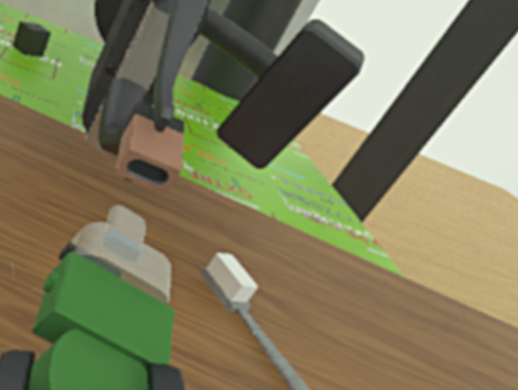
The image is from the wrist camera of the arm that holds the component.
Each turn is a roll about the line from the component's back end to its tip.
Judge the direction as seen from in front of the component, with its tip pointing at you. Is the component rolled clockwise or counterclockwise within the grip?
Counterclockwise

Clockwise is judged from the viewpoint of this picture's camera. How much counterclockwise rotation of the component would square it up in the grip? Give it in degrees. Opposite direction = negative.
+28

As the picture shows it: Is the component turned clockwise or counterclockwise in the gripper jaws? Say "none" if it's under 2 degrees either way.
Clockwise
